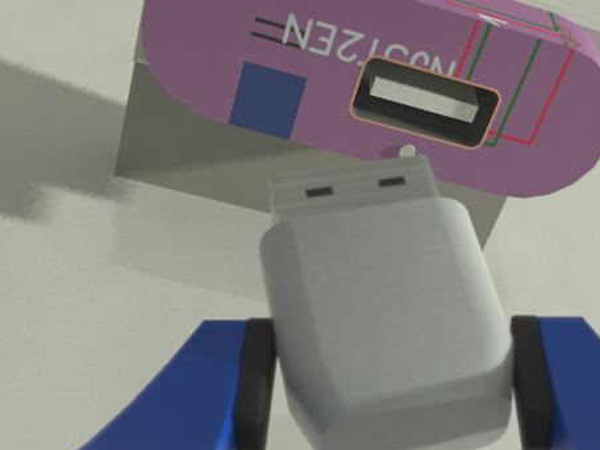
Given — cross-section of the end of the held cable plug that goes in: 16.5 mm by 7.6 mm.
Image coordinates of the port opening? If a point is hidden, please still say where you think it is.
(425, 103)
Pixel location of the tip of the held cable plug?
(349, 189)
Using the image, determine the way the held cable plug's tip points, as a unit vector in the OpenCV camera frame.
[-0.21, -0.81, 0.55]
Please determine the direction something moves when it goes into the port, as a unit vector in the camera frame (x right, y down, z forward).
[-0.04, -0.68, 0.73]
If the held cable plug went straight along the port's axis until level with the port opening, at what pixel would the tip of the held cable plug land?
(344, 82)
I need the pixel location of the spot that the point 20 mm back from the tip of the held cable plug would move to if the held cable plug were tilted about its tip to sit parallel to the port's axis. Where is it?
(354, 309)
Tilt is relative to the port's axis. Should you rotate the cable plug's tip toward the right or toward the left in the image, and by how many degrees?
Toward the right, 8°
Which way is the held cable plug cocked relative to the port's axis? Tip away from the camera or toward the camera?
Toward
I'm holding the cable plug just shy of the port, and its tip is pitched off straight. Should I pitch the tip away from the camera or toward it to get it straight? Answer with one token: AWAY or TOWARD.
AWAY
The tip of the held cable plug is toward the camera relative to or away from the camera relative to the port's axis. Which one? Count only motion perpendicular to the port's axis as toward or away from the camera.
Toward
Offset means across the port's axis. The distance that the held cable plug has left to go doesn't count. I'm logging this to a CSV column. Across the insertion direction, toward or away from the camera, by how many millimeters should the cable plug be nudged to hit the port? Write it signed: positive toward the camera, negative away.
-4
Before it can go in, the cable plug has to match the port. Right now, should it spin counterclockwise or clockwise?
clockwise
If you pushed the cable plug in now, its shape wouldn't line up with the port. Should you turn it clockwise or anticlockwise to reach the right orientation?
Turn it clockwise.
